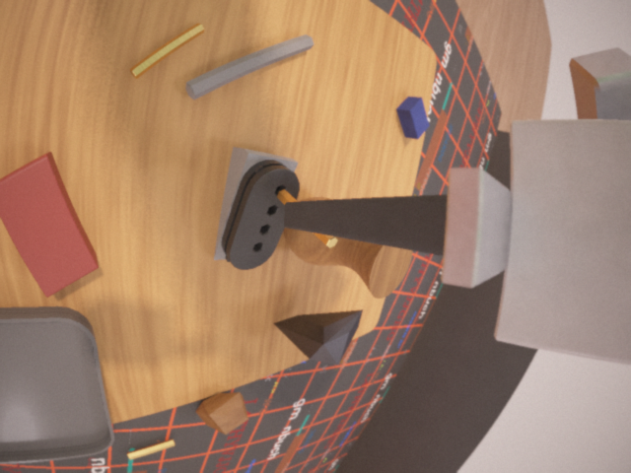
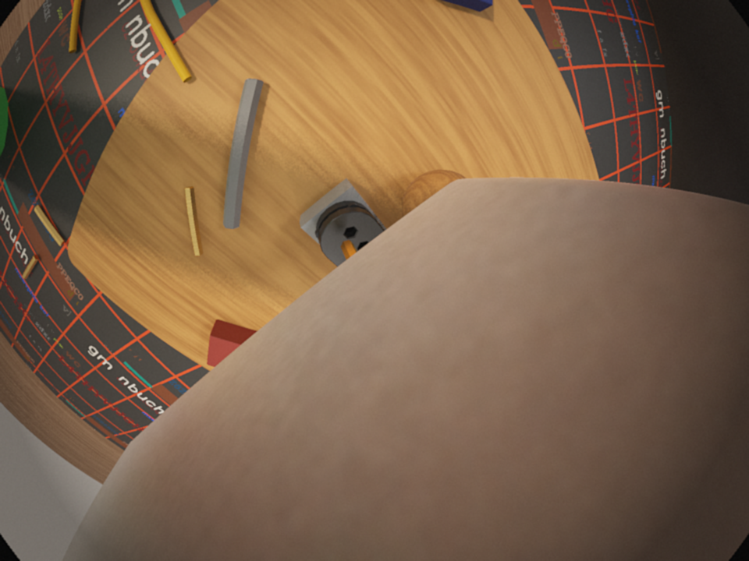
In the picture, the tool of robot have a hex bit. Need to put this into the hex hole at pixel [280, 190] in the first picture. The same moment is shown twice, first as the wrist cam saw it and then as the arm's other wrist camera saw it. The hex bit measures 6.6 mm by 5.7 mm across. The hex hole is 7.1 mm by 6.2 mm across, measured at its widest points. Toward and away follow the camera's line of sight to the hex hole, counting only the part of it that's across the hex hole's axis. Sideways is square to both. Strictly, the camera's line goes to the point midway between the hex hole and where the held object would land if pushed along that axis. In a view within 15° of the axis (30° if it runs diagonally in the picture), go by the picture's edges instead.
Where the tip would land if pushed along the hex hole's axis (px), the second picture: (342, 236)
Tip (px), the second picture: (346, 244)
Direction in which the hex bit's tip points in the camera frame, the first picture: [-0.57, -0.57, 0.59]
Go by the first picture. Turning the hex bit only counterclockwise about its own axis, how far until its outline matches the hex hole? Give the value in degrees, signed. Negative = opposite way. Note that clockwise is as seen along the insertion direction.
0
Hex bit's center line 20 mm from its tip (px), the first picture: (302, 214)
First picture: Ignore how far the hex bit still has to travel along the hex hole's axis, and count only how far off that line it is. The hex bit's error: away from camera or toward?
Toward the camera.
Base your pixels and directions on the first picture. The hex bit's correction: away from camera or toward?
Away from the camera.
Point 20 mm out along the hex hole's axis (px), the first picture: (300, 209)
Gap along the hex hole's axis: 7 mm
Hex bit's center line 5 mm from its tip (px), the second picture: (349, 250)
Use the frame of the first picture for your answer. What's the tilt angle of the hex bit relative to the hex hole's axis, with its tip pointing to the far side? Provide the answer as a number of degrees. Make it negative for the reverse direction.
0
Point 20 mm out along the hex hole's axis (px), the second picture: (362, 255)
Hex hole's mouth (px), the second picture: (350, 232)
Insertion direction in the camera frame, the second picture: [-0.34, -0.65, 0.68]
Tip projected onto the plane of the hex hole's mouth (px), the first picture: (275, 188)
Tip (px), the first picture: (281, 194)
